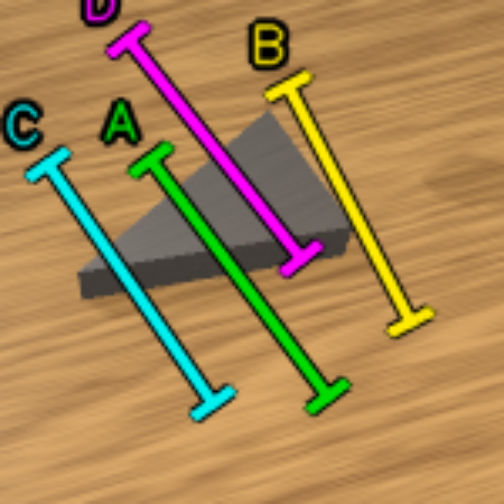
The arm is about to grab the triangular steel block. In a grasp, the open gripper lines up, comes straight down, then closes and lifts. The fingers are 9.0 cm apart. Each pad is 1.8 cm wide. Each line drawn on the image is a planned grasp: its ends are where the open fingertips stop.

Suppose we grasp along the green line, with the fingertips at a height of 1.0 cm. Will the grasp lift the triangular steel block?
Yes
